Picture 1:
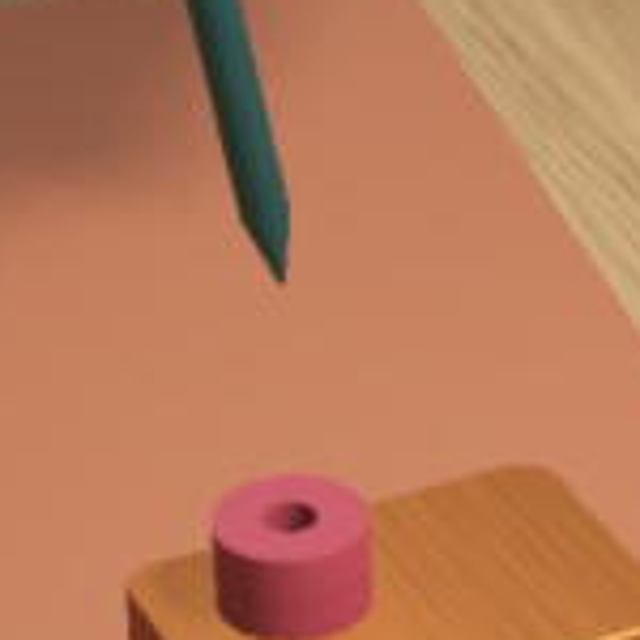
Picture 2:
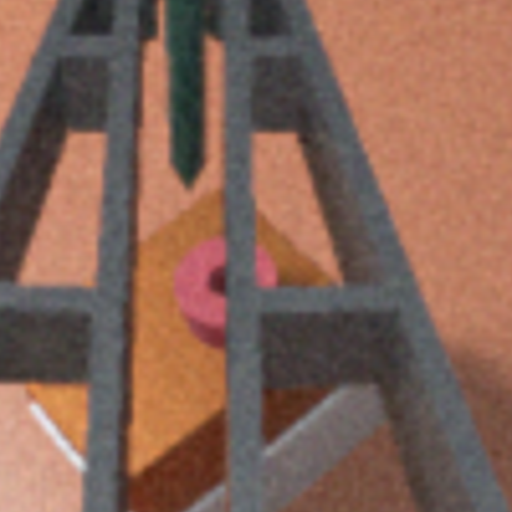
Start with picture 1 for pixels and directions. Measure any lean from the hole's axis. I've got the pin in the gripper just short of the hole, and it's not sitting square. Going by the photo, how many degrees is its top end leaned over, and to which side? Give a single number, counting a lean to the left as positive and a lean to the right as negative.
10°
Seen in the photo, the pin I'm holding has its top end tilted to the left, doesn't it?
Yes
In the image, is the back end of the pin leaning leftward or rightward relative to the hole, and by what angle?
Leftward, 10°
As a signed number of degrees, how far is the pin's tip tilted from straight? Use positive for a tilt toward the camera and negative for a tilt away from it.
+3°
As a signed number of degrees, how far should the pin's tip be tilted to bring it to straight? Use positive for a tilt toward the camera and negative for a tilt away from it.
-3°
